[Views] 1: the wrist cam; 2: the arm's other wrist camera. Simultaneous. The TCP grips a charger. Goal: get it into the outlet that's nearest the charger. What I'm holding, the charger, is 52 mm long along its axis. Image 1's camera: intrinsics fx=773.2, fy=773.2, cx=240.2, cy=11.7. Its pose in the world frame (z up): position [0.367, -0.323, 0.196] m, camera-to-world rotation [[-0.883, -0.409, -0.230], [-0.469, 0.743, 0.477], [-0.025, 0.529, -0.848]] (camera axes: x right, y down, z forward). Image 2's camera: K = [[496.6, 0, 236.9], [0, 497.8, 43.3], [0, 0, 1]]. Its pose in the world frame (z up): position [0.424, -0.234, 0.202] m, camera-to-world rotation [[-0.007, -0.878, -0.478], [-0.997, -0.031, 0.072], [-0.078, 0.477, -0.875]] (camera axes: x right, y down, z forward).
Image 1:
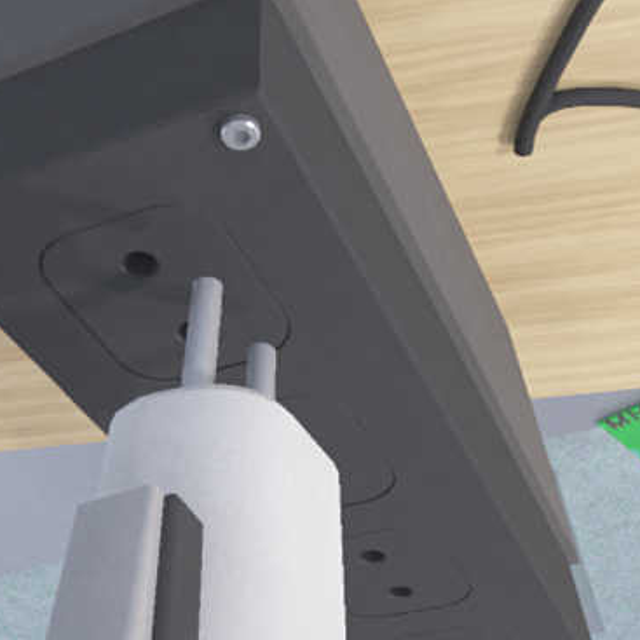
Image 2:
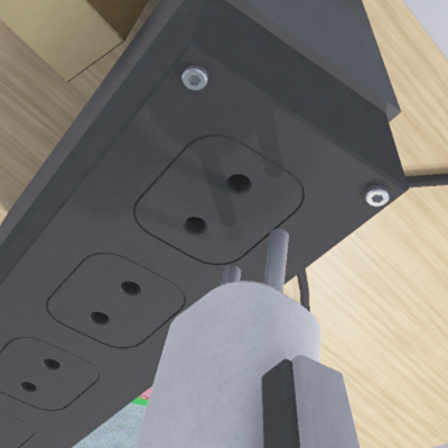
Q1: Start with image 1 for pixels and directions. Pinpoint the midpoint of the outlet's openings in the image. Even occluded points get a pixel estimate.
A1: [168, 300]
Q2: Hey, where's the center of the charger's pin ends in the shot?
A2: [235, 316]
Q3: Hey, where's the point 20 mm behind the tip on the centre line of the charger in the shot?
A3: [227, 454]
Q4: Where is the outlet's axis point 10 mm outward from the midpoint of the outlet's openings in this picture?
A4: [161, 355]
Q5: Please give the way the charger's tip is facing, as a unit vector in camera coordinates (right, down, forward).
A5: [0.05, -0.60, 0.80]
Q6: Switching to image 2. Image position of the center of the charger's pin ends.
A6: [255, 251]
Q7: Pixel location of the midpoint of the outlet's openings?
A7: [216, 205]
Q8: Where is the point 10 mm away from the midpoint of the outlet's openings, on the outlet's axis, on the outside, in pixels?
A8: [211, 238]
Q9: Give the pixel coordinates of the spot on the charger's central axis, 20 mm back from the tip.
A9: [242, 332]
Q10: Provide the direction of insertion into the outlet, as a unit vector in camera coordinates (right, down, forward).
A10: [0.08, -0.48, 0.88]
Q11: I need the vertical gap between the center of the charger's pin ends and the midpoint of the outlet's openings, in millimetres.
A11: 6.9
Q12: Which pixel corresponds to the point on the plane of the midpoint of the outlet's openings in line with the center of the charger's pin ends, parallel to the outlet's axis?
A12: [256, 229]
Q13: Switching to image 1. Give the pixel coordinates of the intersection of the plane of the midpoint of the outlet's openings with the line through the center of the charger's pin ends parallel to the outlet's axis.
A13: [237, 280]
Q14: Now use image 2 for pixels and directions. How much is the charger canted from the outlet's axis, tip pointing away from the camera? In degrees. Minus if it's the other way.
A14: -1
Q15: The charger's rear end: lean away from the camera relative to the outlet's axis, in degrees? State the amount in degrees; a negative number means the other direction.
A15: 1
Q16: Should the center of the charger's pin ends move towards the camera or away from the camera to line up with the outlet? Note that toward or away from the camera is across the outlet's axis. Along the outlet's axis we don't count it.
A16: Towards
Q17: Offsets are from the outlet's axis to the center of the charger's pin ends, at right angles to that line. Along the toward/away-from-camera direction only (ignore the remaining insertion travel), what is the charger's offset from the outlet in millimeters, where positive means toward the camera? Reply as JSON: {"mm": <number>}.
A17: {"mm": -6.7}
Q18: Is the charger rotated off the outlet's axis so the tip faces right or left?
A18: Right
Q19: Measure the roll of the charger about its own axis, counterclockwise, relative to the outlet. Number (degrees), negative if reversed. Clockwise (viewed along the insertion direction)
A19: 0
